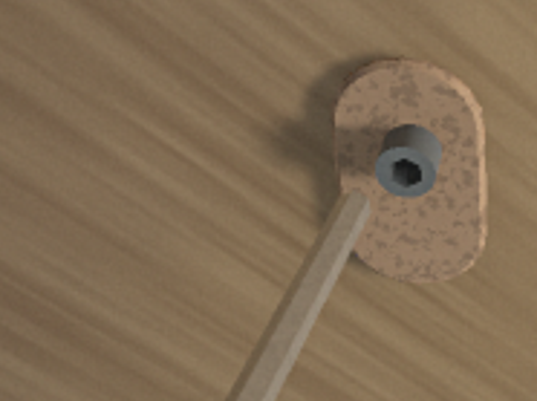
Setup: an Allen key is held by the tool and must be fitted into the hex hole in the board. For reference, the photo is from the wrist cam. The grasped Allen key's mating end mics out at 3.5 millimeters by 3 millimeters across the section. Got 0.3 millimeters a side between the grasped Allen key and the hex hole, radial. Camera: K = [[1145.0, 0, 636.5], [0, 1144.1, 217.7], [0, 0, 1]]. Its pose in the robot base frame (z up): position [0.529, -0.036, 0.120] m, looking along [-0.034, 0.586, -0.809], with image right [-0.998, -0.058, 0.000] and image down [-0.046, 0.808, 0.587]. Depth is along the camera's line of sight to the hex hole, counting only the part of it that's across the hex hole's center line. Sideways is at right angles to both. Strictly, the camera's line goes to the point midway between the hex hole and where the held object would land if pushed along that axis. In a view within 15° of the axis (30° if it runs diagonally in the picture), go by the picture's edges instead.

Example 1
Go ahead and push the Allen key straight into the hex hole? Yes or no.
No. Tilt the Allen key's rear end 5 degrees right, pivoting on its tip. Roll it 3 degrees clockwise, as seen from its rear end. Move the Allen key 4.1 mm right and 6.7 mm farther from the camera. Then push it straight in.

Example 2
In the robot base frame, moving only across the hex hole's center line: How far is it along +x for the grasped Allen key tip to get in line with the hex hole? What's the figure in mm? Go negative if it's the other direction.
-1.8

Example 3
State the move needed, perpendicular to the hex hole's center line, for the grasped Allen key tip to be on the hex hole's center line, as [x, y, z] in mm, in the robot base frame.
[-1.8, 7.7, 0.0]

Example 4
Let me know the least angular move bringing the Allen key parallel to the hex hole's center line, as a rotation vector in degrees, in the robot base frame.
[-2, -5, 0]

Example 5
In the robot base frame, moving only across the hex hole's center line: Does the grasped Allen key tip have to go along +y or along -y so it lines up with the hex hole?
+y

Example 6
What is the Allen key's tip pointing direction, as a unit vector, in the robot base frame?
[-0.09, 0.04, -1.00]
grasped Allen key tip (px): (355, 203)
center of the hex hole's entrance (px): (405, 172)
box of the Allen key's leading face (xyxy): [340, 189, 370, 216]
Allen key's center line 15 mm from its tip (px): (308, 291)
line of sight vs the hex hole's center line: 35 degrees
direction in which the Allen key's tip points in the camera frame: [0.08, -0.55, 0.83]
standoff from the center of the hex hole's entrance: 17.2 mm
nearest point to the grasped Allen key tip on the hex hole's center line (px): (378, 263)
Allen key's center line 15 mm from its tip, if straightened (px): (323, 298)
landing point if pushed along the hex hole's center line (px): (385, 116)
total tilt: 5 degrees
